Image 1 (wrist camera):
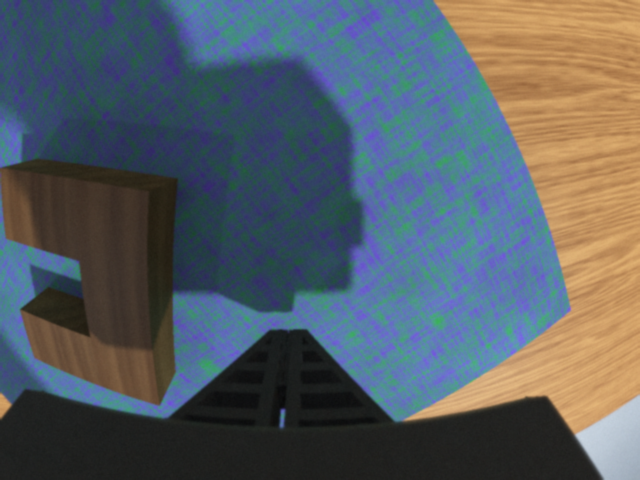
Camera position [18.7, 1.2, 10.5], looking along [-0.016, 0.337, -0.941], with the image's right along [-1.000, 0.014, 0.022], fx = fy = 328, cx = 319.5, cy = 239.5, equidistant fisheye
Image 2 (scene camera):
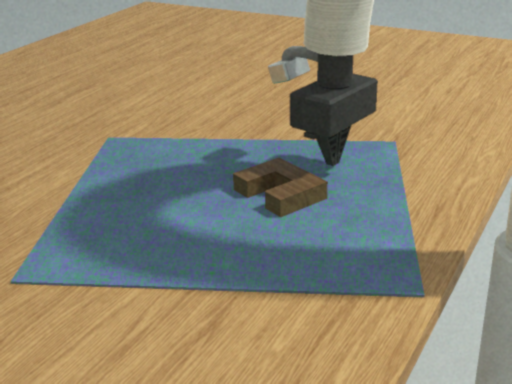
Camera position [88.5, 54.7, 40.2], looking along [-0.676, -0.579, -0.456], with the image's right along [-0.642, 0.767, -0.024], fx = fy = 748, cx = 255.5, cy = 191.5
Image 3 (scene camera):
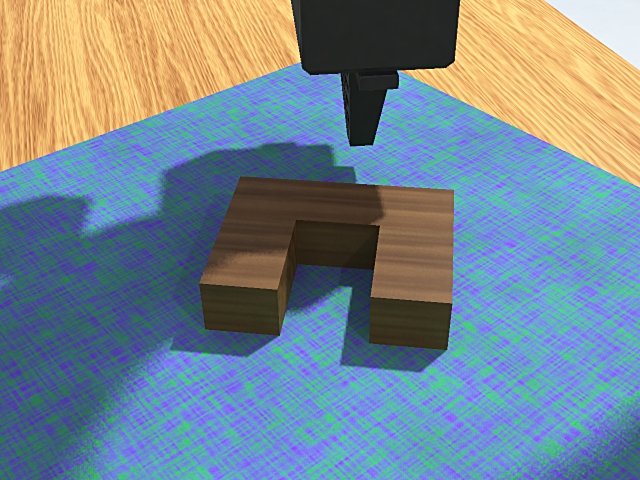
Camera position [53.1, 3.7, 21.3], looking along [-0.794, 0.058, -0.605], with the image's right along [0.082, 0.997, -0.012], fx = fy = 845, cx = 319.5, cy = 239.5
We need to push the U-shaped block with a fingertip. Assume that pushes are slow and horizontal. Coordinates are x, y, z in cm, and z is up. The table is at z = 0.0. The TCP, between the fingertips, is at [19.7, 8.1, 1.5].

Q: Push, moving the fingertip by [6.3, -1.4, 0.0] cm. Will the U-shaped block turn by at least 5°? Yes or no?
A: No
